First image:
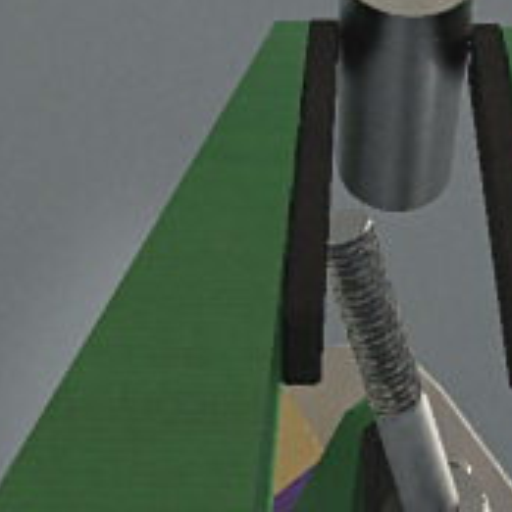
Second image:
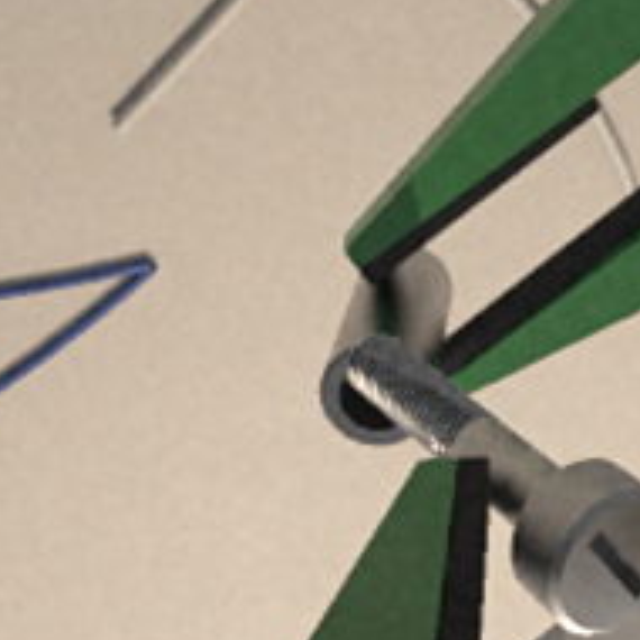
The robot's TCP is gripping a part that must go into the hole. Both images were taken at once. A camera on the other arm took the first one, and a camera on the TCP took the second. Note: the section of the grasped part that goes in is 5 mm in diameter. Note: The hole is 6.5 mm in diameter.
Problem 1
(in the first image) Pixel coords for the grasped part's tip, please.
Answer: [342, 224]
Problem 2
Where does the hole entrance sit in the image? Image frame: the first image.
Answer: [394, 161]
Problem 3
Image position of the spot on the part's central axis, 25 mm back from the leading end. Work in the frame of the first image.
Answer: [421, 474]
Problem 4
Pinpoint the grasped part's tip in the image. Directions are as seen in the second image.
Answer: [373, 360]
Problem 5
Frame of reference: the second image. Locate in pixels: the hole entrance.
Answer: [376, 397]
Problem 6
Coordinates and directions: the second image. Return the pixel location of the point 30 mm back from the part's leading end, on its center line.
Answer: [587, 539]
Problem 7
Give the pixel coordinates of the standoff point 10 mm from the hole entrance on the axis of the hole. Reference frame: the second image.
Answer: [360, 457]
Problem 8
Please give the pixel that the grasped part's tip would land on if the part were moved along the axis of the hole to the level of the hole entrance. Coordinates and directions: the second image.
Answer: [379, 339]
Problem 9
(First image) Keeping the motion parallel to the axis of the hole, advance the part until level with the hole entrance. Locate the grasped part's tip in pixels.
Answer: [343, 197]
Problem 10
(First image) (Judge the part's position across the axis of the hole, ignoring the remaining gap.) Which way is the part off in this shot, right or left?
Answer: It's off to the left.
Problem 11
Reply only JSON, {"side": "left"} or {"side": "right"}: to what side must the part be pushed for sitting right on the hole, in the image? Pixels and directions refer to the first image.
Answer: {"side": "right"}
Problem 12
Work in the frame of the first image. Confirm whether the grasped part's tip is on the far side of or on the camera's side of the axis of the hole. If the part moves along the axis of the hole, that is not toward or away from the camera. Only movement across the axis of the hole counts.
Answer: Camera's side
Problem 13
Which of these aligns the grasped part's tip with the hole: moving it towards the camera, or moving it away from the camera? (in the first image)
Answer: Away
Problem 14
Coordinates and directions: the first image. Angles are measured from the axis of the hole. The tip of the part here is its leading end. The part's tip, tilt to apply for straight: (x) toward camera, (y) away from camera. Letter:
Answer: x
